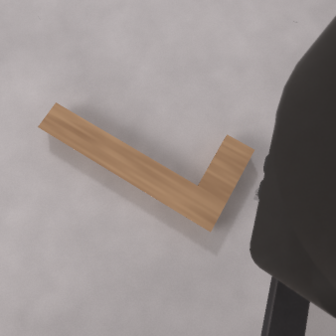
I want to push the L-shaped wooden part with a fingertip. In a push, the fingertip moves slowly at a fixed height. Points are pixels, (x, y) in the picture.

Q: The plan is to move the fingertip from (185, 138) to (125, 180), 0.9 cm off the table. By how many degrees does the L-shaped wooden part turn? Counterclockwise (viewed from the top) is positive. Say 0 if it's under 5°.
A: 0
